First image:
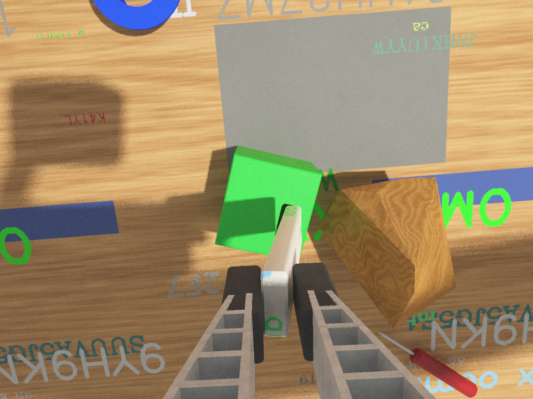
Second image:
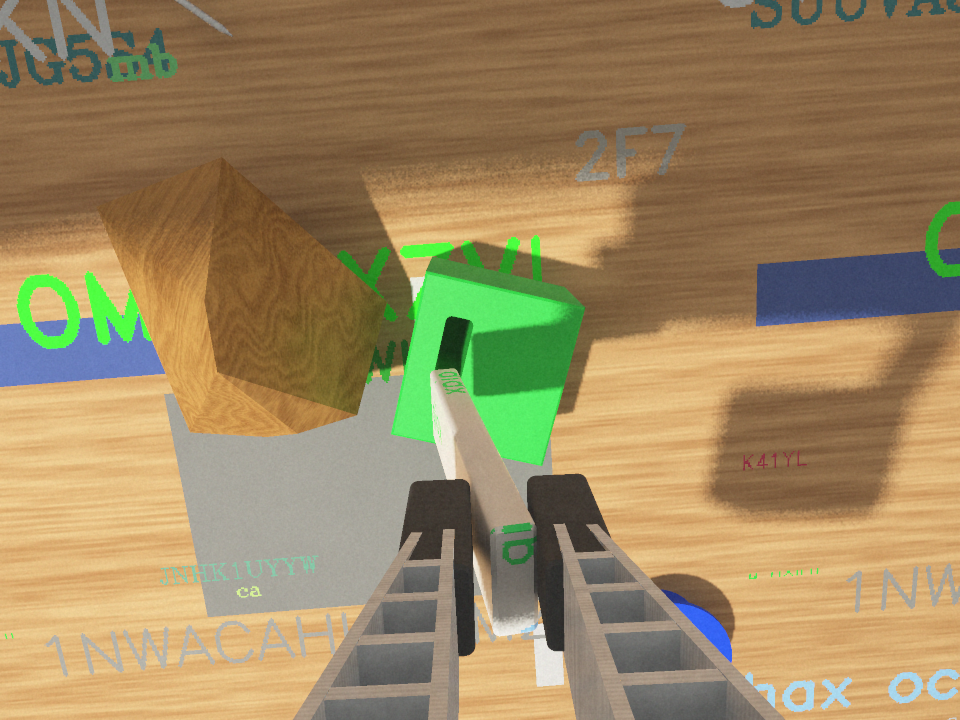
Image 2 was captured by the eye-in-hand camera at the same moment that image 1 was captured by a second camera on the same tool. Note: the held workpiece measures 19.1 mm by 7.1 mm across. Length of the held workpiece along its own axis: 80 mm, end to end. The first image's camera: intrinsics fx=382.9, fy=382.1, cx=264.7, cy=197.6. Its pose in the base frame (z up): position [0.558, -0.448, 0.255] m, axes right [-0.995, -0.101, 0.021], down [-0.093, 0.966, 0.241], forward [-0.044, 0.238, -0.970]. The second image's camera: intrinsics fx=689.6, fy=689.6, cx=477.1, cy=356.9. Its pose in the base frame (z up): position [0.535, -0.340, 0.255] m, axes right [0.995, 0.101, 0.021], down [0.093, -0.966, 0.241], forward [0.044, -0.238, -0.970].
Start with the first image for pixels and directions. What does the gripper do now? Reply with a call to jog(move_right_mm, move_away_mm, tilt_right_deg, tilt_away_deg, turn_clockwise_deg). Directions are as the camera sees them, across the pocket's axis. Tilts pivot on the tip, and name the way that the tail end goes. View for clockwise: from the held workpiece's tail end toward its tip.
jog(-3.6, 6.6, 8, 5, 15)
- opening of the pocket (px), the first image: (285, 222)
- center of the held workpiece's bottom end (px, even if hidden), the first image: (293, 225)
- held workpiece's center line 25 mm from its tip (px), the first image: (289, 242)
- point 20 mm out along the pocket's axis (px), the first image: (288, 234)
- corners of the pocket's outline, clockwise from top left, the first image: (282, 203), (297, 206), (288, 240), (273, 237)
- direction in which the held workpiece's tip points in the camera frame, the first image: [0.14, -0.20, 0.97]
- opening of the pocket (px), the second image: (453, 350)
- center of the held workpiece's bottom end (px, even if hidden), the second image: (445, 403)
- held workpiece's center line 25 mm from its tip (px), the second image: (460, 441)
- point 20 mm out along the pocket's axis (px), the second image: (452, 368)
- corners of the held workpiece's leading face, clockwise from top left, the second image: (432, 372), (454, 370), (457, 434), (436, 436)
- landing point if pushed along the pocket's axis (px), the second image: (447, 374)
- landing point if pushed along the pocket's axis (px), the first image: (289, 209)
